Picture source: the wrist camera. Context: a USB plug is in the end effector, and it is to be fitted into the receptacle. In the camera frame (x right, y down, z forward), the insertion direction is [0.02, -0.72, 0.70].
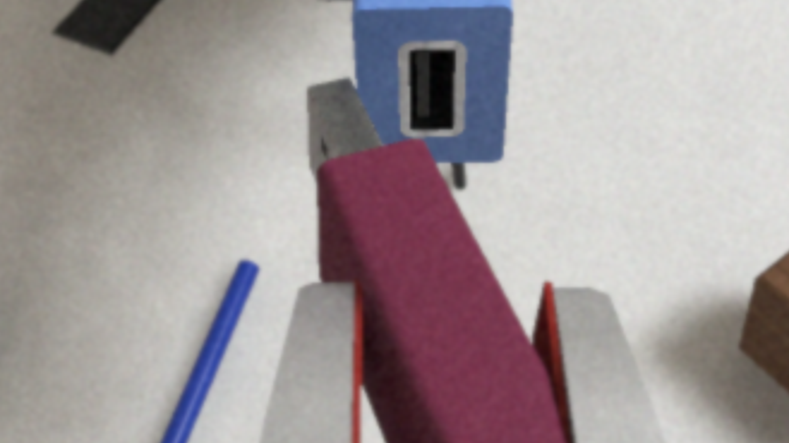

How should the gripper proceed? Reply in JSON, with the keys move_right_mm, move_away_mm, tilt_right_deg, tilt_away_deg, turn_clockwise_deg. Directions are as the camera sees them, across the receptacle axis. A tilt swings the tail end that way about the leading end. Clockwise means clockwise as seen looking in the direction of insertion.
{"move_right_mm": 10.7, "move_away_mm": 0.6, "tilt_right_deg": -20, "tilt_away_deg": 1, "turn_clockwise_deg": -3}

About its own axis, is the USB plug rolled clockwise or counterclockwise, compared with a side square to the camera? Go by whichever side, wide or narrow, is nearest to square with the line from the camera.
clockwise

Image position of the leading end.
(328, 122)

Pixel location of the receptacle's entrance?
(432, 90)

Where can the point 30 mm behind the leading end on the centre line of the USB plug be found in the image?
(439, 364)

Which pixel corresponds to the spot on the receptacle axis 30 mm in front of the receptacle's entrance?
(442, 337)

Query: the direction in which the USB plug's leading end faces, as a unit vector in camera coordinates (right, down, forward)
[-0.33, -0.66, 0.67]

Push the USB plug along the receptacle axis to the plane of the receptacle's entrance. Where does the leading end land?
(329, 86)

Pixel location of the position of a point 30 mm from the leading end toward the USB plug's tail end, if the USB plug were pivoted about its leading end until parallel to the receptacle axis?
(316, 385)
